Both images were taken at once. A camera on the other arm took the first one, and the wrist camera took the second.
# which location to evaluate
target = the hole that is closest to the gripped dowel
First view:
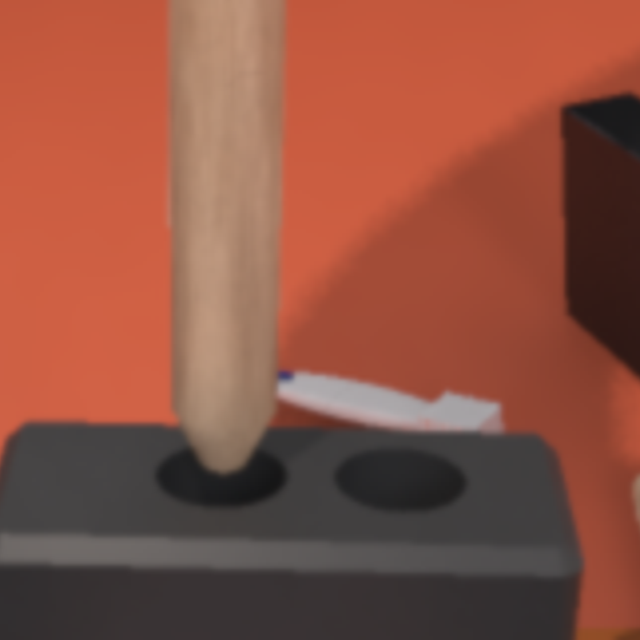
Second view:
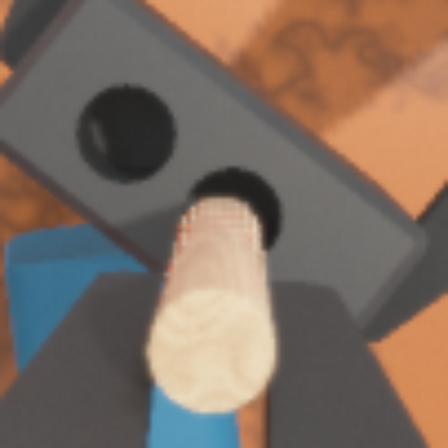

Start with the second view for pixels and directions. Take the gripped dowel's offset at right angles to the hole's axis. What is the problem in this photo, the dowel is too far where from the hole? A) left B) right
A

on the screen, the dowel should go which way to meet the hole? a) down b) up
b

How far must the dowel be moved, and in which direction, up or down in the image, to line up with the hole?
1.4 mm up
